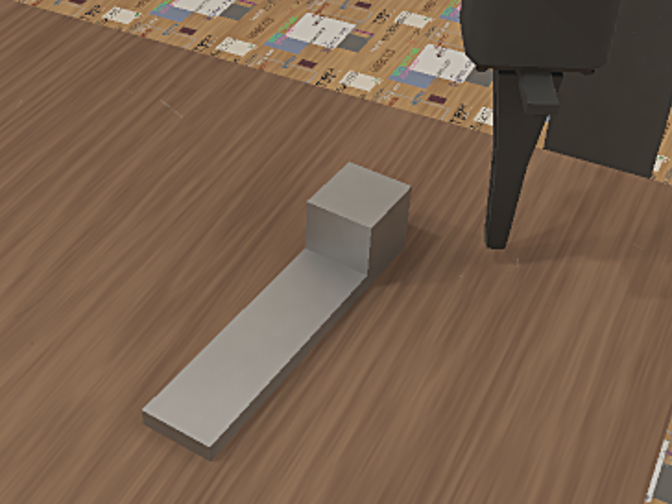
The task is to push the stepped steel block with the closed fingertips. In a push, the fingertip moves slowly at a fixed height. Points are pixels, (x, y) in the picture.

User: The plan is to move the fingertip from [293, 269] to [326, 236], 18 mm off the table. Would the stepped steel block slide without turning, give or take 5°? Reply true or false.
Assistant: true
